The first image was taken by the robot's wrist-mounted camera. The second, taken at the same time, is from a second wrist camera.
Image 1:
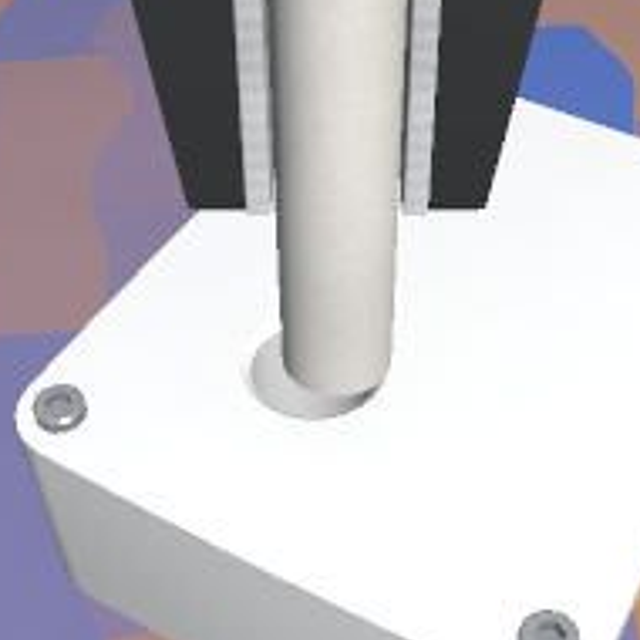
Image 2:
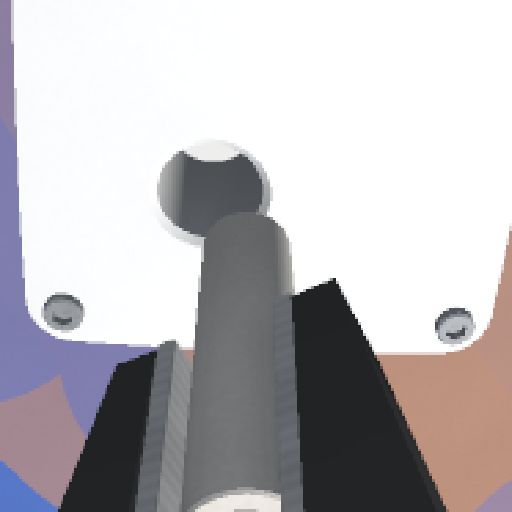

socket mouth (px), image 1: (314, 362)
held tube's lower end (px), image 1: (336, 355)
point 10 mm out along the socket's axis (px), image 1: (312, 297)
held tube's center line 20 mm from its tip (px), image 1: (336, 199)
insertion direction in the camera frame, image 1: [0.00, 0.70, 0.71]
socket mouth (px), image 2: (209, 195)
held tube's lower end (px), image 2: (246, 250)
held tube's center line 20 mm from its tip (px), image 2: (246, 341)
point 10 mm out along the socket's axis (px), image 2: (207, 233)
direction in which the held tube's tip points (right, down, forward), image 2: [0.00, -0.32, 0.95]
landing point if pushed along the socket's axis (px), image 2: (245, 222)
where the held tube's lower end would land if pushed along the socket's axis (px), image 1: (336, 402)

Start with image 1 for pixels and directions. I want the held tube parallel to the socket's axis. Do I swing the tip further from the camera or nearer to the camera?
further

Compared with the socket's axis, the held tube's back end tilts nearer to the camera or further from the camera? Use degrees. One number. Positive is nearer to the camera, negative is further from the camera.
-2

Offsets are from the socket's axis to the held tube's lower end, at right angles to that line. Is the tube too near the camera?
Yes

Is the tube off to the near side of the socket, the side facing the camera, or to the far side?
near

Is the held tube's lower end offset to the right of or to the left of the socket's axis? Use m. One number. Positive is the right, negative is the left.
0.002

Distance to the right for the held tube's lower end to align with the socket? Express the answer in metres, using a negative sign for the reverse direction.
-0.002

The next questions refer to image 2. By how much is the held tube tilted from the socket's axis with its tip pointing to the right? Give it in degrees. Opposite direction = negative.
1
